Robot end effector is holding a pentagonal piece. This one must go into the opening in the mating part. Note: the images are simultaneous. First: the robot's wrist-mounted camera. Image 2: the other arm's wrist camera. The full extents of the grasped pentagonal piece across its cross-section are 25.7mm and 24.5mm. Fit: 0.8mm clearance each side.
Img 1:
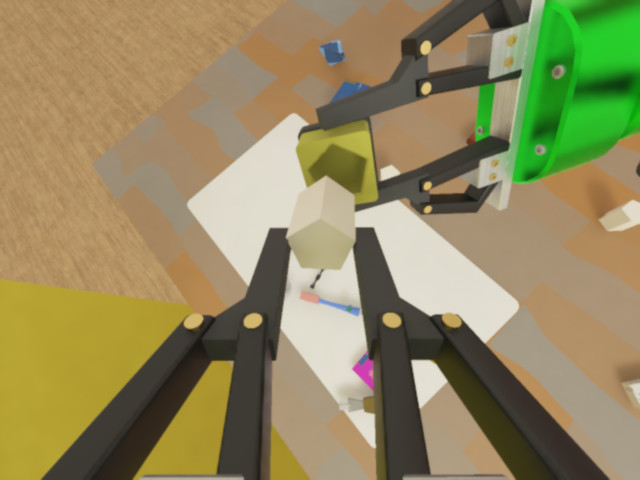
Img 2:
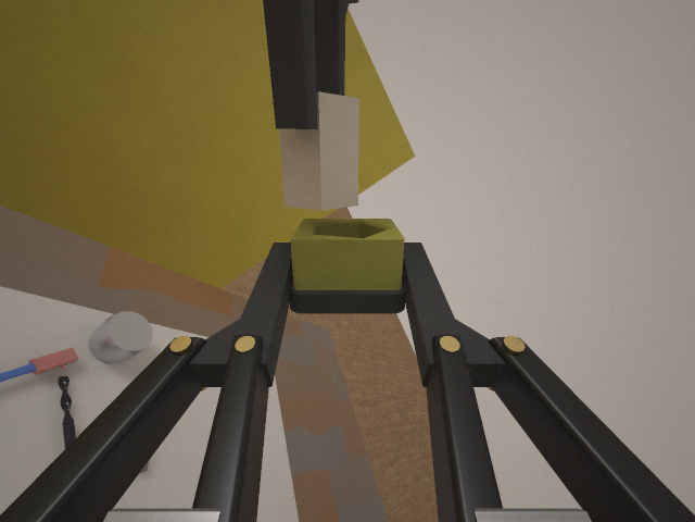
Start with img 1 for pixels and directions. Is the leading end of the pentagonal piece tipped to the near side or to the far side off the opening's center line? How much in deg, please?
0 degrees
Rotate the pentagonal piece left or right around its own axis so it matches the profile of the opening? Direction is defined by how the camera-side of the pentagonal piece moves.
Left
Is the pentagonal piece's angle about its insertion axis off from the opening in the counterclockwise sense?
No.
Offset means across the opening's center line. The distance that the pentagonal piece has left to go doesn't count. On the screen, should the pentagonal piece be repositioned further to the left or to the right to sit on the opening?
It should be repositioned further to the right.
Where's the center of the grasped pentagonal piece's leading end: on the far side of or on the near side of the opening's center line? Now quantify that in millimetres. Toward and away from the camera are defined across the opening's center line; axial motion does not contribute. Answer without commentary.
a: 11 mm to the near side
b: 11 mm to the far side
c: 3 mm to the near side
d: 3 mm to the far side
b
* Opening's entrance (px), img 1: (338, 174)
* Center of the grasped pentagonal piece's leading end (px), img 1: (326, 202)
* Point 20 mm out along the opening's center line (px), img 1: (337, 195)
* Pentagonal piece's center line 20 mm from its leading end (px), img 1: (323, 226)
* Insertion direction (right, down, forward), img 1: [0.08, -0.62, 0.78]
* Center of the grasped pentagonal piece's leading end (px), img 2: (321, 204)
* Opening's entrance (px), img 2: (347, 227)
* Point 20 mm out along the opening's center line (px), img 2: (347, 167)
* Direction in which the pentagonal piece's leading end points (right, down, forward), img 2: [0.00, 0.95, 0.32]
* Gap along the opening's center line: 7 mm
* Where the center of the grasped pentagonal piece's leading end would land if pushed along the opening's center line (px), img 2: (322, 223)
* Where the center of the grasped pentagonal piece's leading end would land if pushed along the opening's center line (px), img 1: (327, 195)
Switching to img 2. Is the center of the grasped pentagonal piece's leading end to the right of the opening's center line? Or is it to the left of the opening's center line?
Left
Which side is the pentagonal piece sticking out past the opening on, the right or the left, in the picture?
left
